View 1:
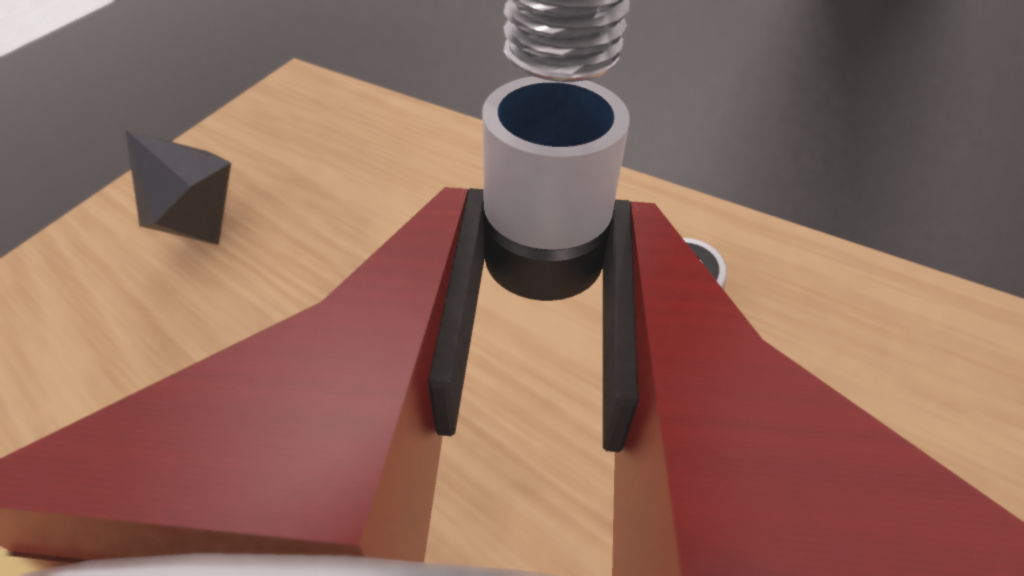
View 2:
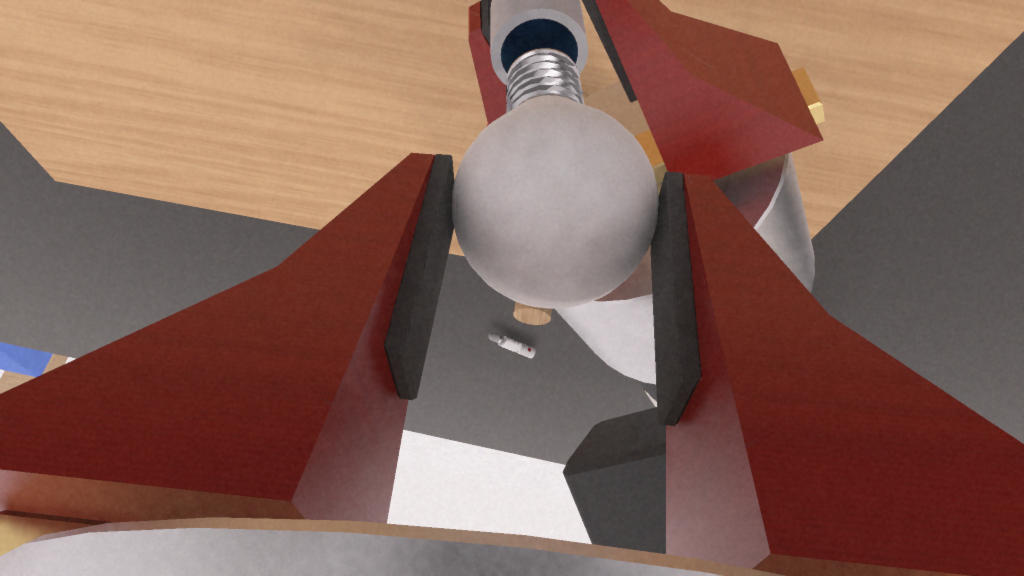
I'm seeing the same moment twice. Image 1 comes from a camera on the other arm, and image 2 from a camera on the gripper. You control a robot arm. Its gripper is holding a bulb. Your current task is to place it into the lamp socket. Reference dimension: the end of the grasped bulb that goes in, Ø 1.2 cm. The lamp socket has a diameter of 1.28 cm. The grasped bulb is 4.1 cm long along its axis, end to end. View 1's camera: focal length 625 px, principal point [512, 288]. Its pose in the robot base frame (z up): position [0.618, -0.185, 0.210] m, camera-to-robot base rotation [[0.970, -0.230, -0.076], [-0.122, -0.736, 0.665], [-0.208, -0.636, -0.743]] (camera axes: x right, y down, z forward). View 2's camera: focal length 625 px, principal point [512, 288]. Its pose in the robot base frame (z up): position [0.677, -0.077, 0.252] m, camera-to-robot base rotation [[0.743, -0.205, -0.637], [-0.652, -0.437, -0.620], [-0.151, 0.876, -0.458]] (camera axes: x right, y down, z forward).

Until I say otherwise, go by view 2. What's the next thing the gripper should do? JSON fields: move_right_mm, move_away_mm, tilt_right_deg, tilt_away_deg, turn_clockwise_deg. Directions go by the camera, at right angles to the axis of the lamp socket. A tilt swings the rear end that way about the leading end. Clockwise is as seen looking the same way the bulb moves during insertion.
{"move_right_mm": -0.2, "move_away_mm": 0.0, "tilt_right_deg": 0, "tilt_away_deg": 0, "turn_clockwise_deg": 0}
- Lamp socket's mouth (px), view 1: [555, 112]
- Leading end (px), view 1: [562, 54]
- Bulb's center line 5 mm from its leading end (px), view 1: [566, 4]
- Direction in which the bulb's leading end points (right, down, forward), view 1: [-0.02, 0.67, 0.74]
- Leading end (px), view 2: [542, 79]
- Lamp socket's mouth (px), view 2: [539, 54]
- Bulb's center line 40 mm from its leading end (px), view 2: [560, 281]
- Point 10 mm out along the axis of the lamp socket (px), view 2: [542, 92]
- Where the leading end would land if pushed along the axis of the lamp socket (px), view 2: [540, 54]
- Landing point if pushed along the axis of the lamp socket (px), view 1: [557, 113]
